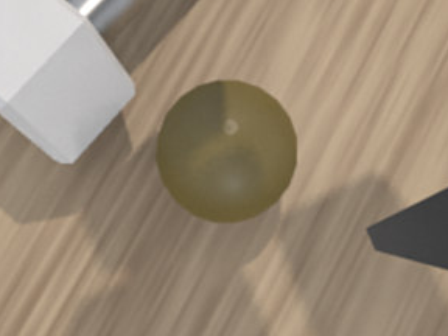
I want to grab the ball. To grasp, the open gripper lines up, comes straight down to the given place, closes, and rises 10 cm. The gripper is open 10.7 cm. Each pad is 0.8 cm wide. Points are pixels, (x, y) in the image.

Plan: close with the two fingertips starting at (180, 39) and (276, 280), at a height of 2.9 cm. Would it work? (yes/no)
yes
